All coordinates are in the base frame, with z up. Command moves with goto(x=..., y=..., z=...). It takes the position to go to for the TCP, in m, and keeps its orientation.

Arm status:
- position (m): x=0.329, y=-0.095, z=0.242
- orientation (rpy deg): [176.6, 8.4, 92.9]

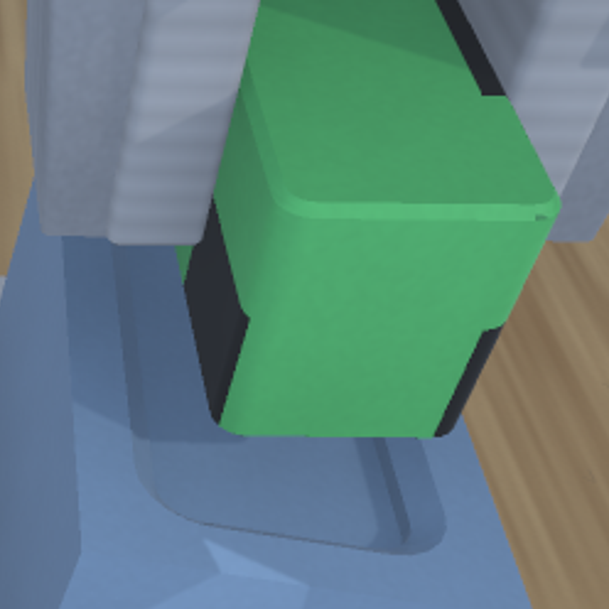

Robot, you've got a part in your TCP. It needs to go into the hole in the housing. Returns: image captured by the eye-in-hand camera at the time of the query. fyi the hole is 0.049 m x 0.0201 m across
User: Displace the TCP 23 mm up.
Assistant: goto(x=0.329, y=-0.095, z=0.265)
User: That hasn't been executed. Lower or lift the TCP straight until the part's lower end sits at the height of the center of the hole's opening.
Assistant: goto(x=0.329, y=-0.095, z=0.236)
